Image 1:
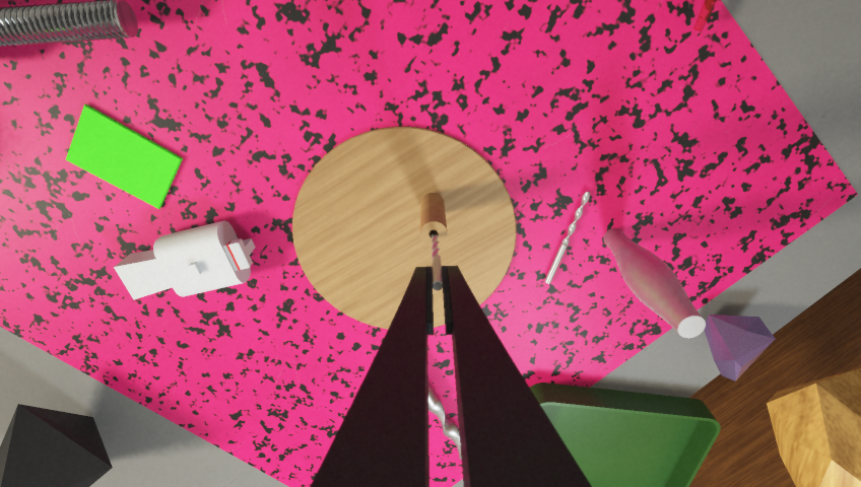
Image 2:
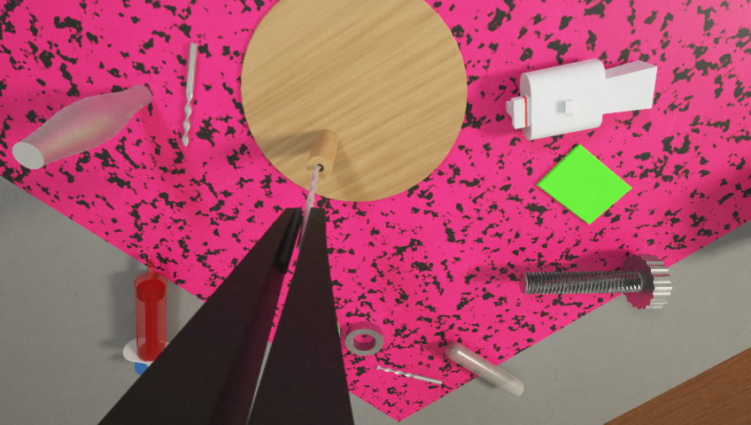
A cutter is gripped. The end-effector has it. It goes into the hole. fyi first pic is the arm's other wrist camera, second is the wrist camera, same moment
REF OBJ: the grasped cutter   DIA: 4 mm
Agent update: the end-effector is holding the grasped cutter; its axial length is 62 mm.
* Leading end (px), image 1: (435, 236)
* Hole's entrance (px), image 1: (433, 234)
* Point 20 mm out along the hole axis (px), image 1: (434, 252)
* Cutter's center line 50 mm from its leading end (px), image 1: (437, 274)
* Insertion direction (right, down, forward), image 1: [-0.01, -0.43, 0.90]
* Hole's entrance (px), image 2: (319, 168)
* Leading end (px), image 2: (317, 166)
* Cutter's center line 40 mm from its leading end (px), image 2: (307, 214)
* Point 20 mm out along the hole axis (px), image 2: (314, 185)
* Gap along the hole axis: 0.3 mm
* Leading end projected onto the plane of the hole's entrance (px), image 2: (317, 166)
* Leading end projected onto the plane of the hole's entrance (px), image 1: (435, 236)

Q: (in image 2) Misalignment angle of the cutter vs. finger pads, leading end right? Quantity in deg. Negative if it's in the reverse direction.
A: 0

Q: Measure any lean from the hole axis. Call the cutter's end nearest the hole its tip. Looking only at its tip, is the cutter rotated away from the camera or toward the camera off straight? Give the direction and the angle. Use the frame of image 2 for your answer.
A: Toward the camera, 7°

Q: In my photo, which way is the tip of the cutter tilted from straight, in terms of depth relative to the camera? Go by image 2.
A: Toward the camera

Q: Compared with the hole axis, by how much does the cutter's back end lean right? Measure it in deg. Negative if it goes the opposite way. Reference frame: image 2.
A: +3

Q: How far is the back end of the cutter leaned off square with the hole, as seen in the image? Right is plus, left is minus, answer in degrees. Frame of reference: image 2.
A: 3°

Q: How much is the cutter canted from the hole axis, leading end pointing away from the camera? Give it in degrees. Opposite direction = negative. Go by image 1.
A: +8

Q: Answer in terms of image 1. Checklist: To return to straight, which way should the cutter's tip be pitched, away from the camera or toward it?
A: The tip should be pitched 8° toward the camera.
